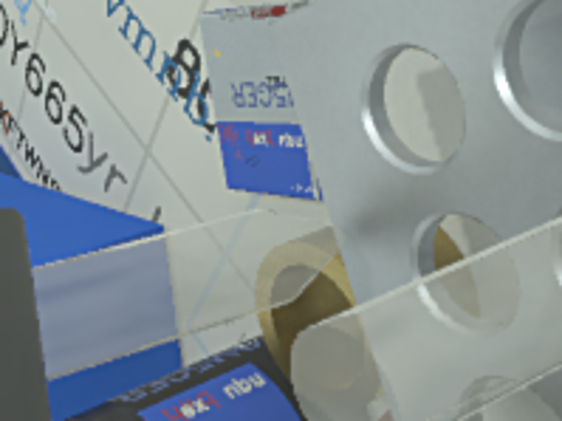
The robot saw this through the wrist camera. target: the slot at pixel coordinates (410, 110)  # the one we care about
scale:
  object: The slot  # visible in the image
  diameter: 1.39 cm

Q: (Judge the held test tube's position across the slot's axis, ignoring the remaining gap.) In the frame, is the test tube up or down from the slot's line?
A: It's down from the line in the frame.

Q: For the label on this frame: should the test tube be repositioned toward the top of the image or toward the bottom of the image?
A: Top

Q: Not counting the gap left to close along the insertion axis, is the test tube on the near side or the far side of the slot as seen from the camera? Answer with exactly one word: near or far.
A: far

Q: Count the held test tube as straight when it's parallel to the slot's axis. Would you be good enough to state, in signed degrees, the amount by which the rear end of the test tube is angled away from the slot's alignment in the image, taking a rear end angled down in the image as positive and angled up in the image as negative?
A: -4°

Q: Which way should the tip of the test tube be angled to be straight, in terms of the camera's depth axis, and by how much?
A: Toward the camera, 2°
